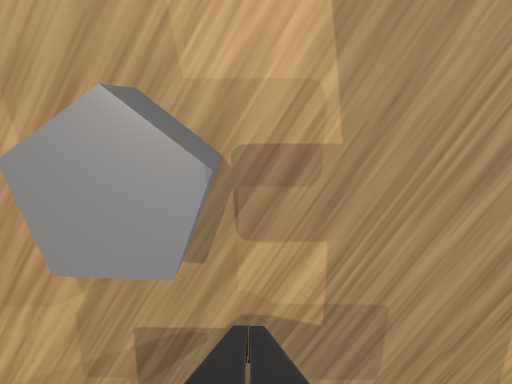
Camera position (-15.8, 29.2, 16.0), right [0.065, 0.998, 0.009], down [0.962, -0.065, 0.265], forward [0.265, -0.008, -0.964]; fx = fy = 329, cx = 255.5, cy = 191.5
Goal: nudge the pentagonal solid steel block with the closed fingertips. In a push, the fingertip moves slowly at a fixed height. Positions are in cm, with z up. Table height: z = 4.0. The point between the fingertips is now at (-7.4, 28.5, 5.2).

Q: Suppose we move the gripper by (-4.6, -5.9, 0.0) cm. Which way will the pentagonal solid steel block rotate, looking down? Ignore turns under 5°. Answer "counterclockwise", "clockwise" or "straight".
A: clockwise
